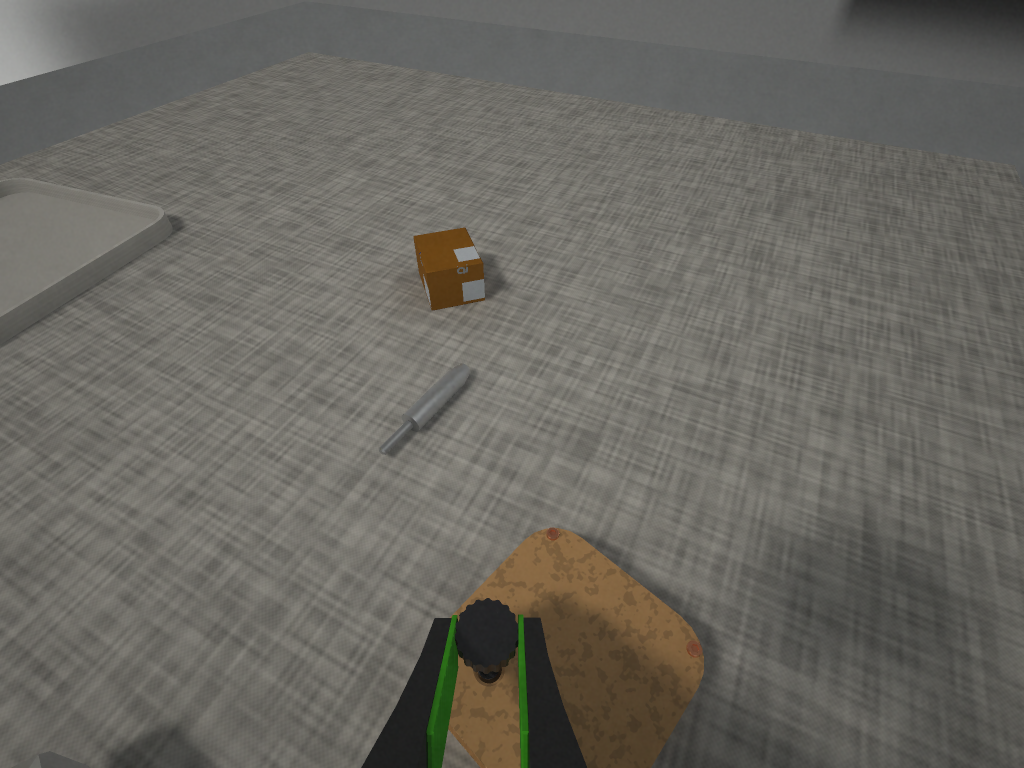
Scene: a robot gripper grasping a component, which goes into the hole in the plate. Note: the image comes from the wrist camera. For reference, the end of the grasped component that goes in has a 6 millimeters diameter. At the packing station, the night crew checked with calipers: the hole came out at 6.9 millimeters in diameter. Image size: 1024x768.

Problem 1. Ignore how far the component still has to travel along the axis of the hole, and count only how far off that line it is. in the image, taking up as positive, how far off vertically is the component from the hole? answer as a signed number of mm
-1.1 mm
